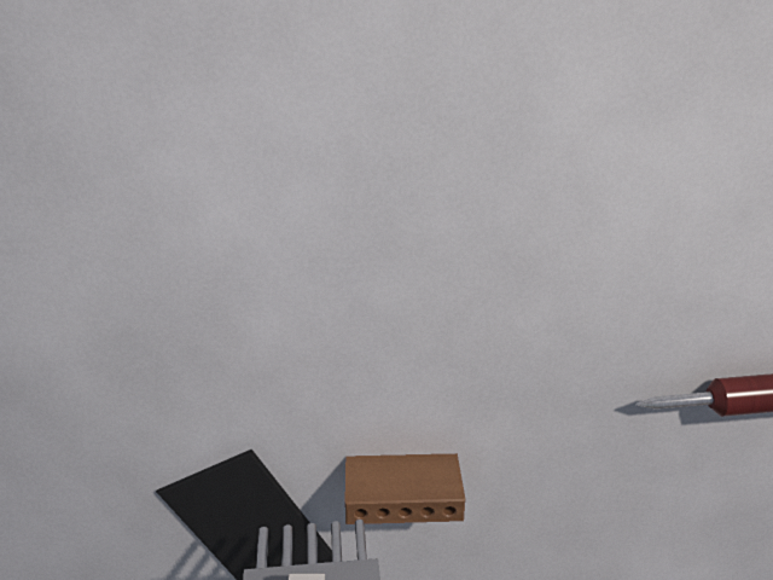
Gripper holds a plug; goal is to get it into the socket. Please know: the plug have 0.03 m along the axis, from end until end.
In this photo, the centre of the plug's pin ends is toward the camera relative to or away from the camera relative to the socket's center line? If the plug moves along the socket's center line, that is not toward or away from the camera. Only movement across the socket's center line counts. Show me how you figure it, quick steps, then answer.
Leading end at (311, 526), socket at (405, 512)
Gap along the axis ≈ 8.6 mm
Pushed straight in, it lands at (313, 496)
Its miss has a component of 17.7 px toward the camera
Scale that way ≈ 3.24 px/mm
Offset = 17.7 / 3.24 = 5.5 mm
So: Toward
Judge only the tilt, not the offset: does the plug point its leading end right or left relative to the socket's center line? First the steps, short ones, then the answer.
Leading end at (311, 526)
10 mm back along its center line: (312, 566)
If it were straight, that would be at (308, 564)
The difference has a component of 3.2 px right
At about 4.98 px/mm, that's 3.2 / 4.98 = 0.6 mm
Its tail end leans asin(0.6 / 10) = 3° that way, so its leading end points left
So: Left
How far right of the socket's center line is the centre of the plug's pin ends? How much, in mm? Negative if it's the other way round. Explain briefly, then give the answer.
Leading end at (311, 526), socket at (405, 512)
Gap along the axis ≈ 8.6 mm
Pushed straight in, it lands at (313, 496)
Its miss has a component of 91.3 px left
Scale that way ≈ 4.42 px/mm
Offset = 91.3 / 4.42 = 20.7 mm
So: -20.7
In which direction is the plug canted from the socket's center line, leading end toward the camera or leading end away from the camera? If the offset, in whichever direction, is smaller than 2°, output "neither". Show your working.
If it were straight, the plug would be seen about 47° from end-on
It's seen about 51° from end-on
Its tail end leans 51 - 47 = 4° away from the camera, so its leading end points toward the camera
So: Toward
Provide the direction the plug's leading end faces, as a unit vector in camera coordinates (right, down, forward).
[-0.10, -0.53, 0.84]
